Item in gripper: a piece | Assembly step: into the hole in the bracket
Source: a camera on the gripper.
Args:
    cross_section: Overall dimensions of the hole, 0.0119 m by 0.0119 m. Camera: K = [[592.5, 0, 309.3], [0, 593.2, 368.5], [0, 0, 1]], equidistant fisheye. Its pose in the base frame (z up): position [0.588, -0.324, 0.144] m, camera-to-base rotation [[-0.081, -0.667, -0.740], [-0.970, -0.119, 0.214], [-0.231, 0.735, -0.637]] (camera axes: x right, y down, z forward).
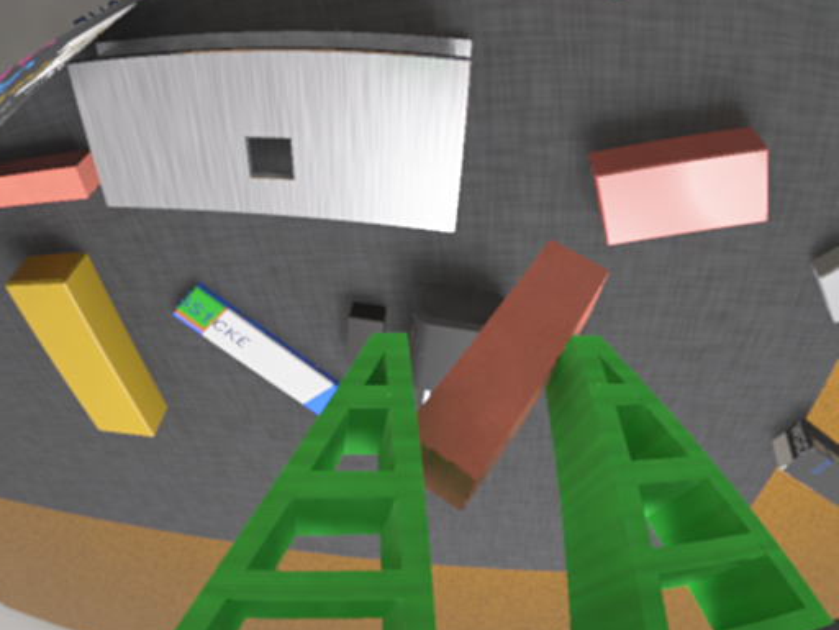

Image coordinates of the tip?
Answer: [571, 277]
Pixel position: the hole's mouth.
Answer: [269, 158]
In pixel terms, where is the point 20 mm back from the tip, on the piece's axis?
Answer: [521, 350]
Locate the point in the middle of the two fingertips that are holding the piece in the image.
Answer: [481, 358]
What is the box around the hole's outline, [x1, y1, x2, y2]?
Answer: [244, 136, 294, 180]
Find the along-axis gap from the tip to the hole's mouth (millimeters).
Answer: 43.0
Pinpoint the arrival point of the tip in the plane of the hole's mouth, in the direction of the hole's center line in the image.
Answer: [550, 161]
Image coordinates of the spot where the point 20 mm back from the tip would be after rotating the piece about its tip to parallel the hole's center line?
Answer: [581, 361]
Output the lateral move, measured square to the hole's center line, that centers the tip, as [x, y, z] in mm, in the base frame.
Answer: [-5.0, 67.6, 0.0]
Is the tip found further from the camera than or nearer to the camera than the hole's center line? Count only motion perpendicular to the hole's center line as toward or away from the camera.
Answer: Nearer
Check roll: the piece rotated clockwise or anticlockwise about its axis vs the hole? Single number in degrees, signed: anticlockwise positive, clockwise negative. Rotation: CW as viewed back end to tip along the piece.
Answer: -3
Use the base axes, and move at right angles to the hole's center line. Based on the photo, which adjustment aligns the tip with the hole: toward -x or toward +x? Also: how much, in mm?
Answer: 5.0 mm -x
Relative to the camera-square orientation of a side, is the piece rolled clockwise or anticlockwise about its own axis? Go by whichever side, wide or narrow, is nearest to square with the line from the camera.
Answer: Anticlockwise
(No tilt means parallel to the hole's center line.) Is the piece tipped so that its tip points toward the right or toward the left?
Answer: Its tip points toward the right.
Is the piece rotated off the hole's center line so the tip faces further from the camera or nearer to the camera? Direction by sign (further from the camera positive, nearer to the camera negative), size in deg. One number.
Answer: -10
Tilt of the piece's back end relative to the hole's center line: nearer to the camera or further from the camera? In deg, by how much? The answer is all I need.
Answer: 10° further
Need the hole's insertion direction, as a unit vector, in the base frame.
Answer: [0.00, 0.00, -1.00]
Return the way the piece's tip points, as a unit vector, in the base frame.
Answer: [0.08, -0.45, -0.89]
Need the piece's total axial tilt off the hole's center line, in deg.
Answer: 27
